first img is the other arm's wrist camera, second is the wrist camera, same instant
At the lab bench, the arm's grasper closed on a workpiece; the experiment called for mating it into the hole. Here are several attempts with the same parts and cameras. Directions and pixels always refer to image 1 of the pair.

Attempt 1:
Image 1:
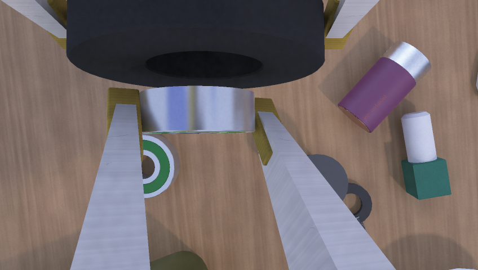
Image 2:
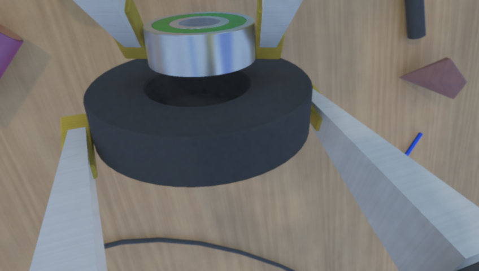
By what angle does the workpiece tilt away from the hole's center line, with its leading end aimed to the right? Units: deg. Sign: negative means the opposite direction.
-1
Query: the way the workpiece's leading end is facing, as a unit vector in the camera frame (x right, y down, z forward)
[-0.01, -1.00, 0.02]

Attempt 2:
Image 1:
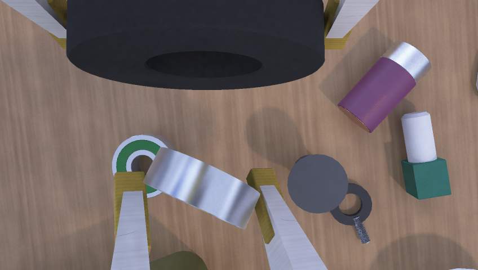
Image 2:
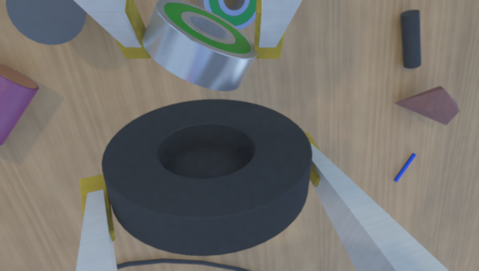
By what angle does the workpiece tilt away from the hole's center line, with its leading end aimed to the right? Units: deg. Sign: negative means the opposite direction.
26
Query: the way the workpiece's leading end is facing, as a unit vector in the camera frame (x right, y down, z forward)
[0.41, -0.88, 0.22]

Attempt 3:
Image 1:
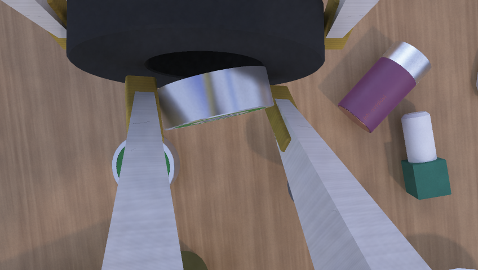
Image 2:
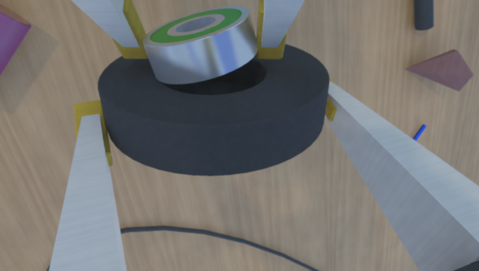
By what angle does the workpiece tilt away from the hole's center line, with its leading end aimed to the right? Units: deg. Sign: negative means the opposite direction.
-13
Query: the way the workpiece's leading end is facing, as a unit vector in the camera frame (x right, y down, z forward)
[-0.22, -0.97, -0.02]
